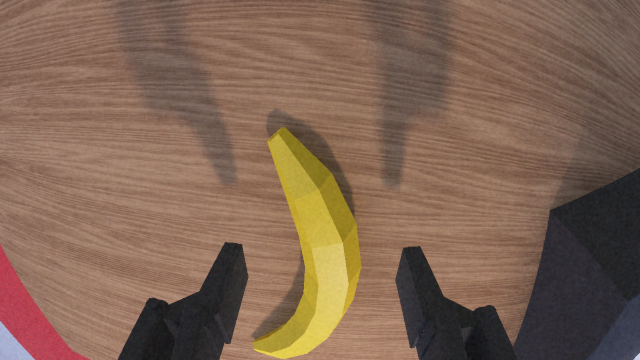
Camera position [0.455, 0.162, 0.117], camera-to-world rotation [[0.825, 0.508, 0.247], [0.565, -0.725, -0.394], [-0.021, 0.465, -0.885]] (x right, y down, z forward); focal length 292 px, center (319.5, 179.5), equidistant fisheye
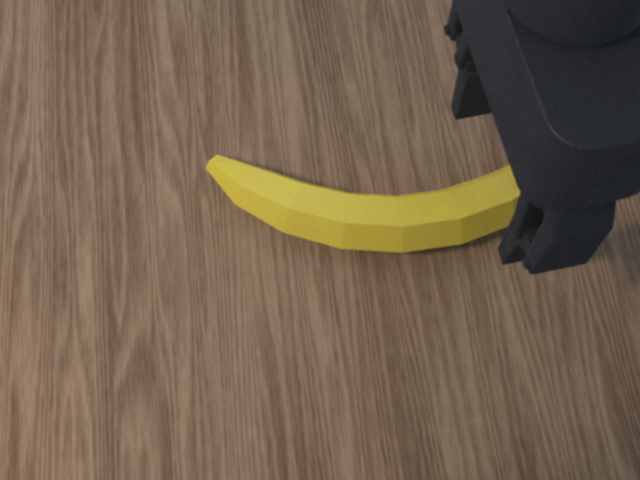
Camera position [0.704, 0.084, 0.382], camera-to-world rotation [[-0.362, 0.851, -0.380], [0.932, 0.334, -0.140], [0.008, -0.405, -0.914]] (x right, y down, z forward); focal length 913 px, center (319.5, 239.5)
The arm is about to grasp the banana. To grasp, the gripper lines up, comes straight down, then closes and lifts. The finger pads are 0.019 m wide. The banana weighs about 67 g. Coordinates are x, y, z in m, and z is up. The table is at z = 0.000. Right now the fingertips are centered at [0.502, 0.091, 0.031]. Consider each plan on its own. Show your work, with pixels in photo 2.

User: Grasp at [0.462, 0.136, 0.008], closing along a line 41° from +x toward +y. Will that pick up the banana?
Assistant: Open fingertips: [573, 105] and [636, 218]
Their height above the table: 0.008 m
Way in: clear.
Between the pads: nothing. They close 0.001 m to the side of it.
Answer: No

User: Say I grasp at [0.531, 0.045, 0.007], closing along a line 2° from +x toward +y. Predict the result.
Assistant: Open fingertips: [347, 283] and [392, 163]
Their height above the table: 0.007 m
Way in: clear.
The fingers overlap it by 0.017 m from their tips.
Width at the pads: 0.033 m
Once gripped, the pads press on it head-on.
Weight: about 67 g
Center of mass: [397, 205], 0.017 m horizontally from the middle of where it's gripped
The pads can hold that.
Answer: It's held firmly, and lifts cleanly.
